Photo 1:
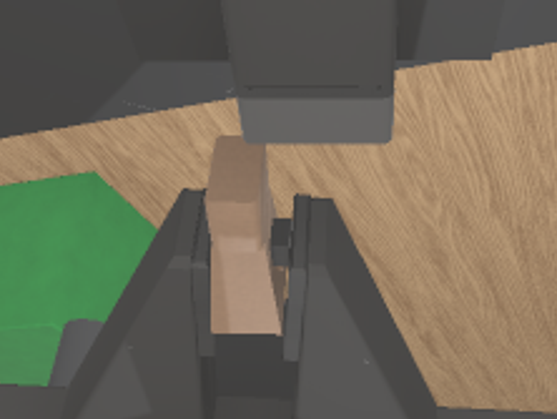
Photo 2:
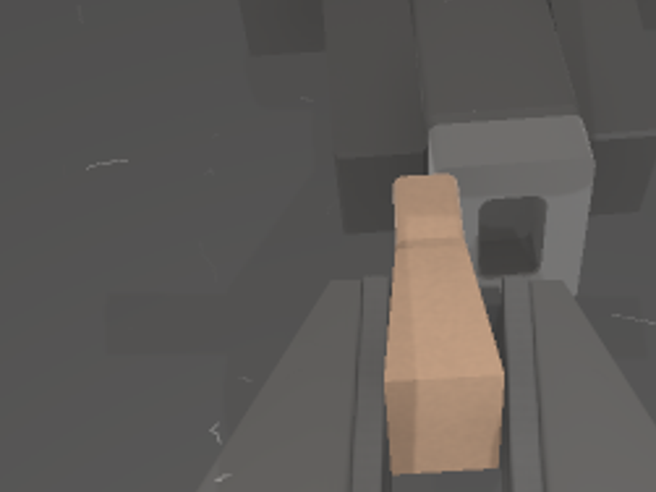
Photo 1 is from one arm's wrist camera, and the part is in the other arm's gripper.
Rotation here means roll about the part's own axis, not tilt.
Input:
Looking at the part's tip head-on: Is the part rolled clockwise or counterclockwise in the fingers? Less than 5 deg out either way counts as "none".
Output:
none

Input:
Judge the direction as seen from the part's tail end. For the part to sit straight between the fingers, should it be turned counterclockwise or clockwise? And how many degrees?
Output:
0 deg

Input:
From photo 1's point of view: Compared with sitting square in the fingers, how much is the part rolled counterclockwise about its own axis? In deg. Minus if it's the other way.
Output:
0
